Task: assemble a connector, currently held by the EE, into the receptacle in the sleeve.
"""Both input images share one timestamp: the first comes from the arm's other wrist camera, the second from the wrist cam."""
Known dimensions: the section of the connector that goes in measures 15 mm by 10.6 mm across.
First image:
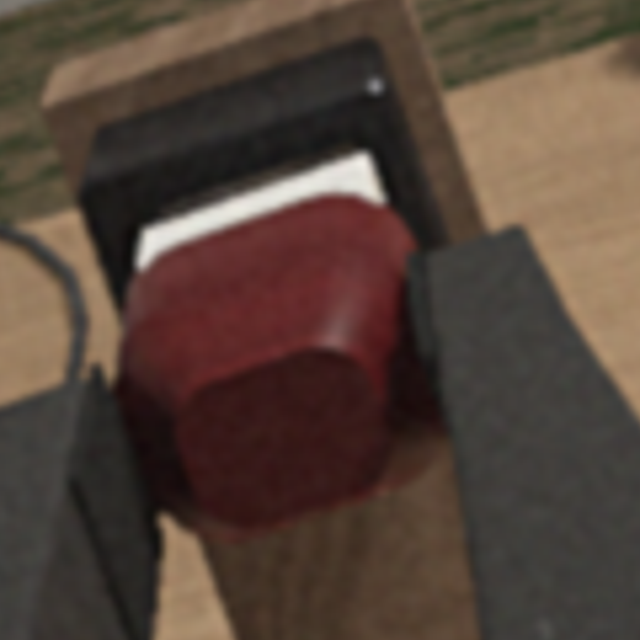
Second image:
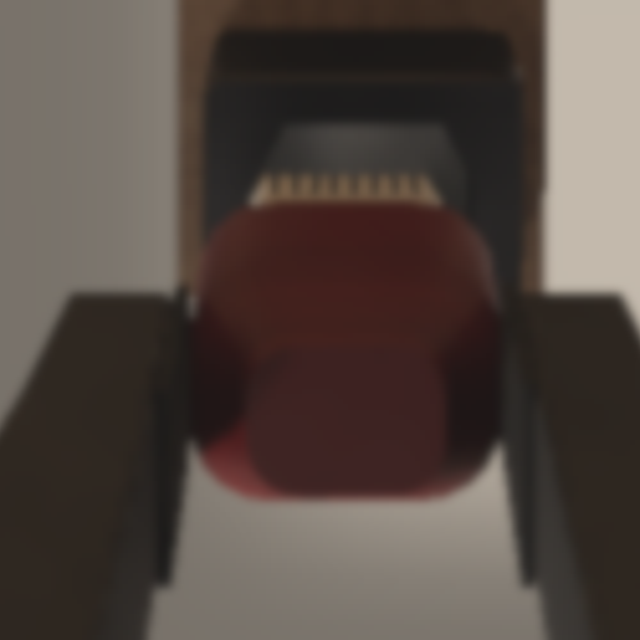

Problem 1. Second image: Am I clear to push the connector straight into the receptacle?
Not yet. Move the connector 1 mm to the right and 1 mm nearer to the camera. Then guide it straight in.
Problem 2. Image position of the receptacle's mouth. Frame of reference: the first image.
[271, 255]
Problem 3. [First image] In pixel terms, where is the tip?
[283, 268]
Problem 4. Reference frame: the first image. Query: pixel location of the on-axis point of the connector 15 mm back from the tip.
[283, 350]
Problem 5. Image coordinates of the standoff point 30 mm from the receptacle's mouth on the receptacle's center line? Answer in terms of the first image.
[269, 424]
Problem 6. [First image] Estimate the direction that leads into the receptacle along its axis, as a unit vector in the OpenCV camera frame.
[0.01, -0.08, 1.00]
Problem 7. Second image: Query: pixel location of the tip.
[345, 255]
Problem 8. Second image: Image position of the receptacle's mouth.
[363, 203]
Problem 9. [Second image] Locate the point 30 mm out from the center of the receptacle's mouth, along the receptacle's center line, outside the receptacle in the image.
[367, 361]
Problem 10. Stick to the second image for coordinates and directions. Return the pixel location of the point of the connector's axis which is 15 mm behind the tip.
[345, 335]
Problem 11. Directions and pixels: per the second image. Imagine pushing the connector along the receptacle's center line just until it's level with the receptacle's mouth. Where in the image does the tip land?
[345, 220]
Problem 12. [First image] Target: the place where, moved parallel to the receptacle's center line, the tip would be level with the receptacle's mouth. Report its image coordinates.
[283, 232]
